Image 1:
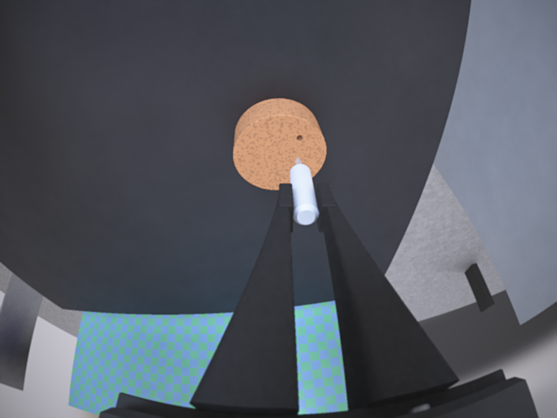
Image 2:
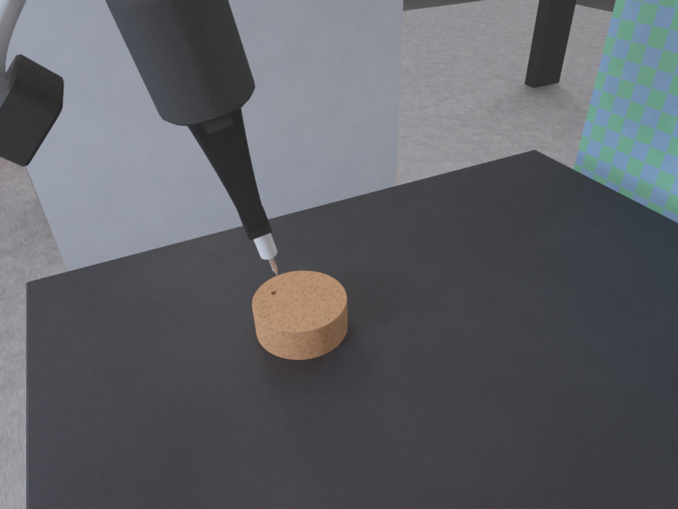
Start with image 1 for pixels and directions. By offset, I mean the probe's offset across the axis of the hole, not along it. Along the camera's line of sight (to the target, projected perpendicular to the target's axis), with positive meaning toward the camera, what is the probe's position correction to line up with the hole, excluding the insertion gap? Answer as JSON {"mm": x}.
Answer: {"mm": 2.4}
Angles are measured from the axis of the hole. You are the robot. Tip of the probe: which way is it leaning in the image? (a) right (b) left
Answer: a
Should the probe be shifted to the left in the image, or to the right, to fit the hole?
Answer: It should be shifted to the right.
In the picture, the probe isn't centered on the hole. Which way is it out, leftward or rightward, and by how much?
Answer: Leftward, 4.8 mm
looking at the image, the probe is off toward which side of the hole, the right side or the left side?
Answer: the left side
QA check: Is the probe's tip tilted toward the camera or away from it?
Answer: The tip is tilted 13° away from the camera.
